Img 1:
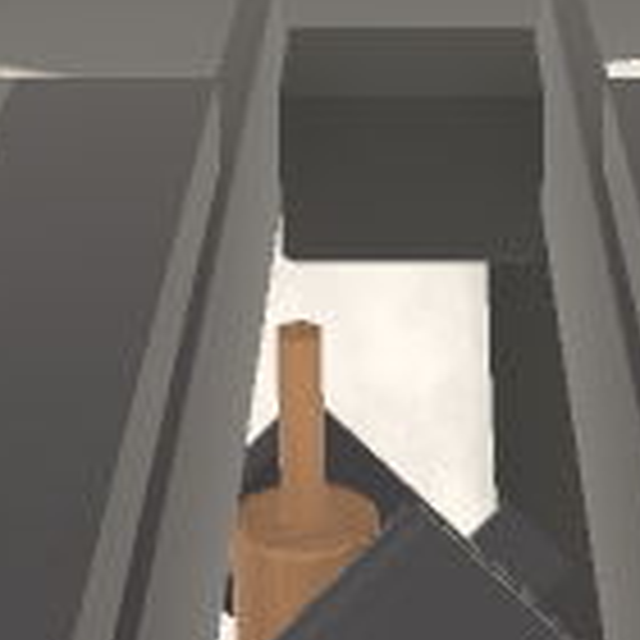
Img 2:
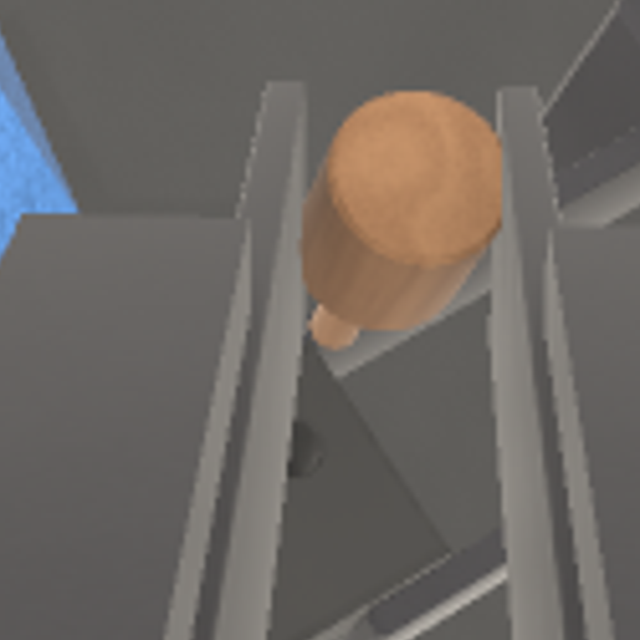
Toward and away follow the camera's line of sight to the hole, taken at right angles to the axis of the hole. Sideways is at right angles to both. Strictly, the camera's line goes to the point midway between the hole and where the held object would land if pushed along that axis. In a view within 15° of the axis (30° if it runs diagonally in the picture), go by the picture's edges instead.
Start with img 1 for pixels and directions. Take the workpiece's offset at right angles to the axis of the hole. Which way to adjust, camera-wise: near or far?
Far.

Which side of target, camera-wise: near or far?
Near.

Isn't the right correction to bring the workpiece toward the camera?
No

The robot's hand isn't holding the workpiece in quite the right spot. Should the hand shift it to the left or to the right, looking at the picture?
It should shift it to the right.

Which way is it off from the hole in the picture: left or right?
Left
